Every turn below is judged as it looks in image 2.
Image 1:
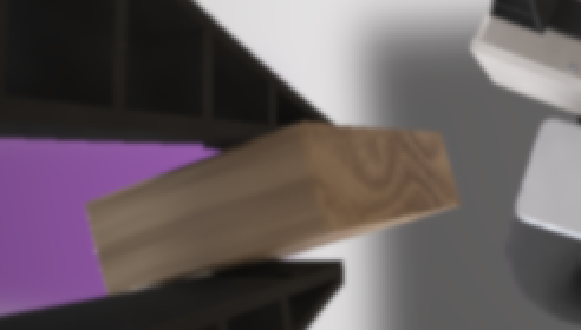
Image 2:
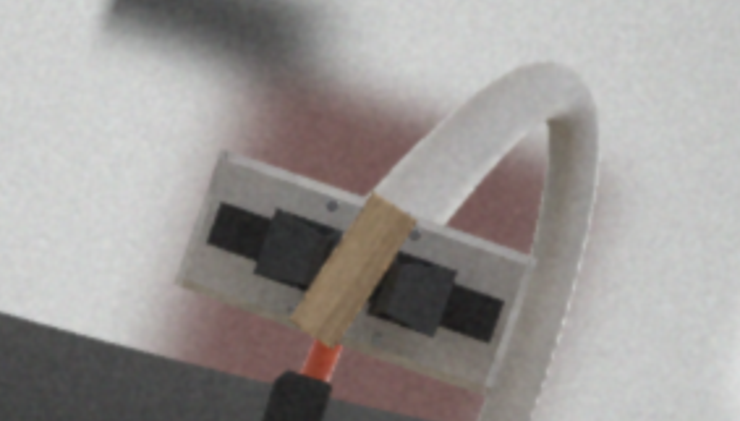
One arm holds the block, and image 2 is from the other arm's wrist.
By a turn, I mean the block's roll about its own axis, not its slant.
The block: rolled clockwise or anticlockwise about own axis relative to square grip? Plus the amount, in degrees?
14° clockwise

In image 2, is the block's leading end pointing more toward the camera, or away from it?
toward

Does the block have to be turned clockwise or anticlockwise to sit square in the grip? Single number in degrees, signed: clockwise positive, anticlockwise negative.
-14
